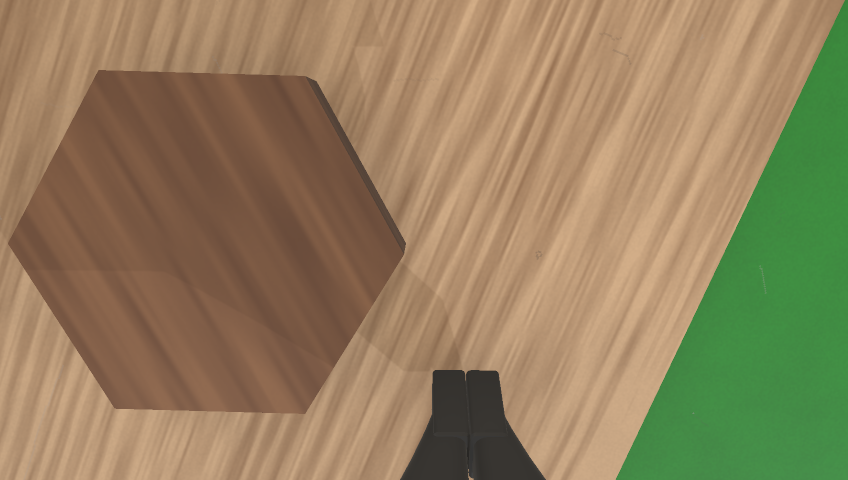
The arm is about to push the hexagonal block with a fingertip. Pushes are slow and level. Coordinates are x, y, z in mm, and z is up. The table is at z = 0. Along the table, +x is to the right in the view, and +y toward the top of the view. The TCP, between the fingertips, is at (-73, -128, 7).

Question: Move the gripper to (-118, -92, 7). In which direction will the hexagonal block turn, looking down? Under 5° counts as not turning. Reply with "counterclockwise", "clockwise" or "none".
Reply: counterclockwise

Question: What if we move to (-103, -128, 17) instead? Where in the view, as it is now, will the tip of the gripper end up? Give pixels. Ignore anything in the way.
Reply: (331, 407)

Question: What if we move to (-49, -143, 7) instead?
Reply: (565, 452)
